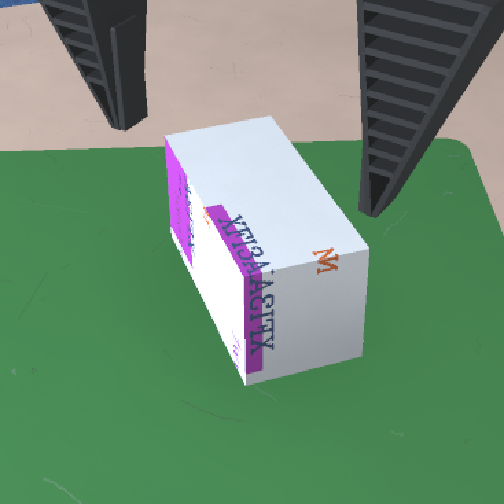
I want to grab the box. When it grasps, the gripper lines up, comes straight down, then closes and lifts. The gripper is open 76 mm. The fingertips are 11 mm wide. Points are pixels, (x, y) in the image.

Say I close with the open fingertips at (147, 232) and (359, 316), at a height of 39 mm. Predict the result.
It slips out as the fingers close.
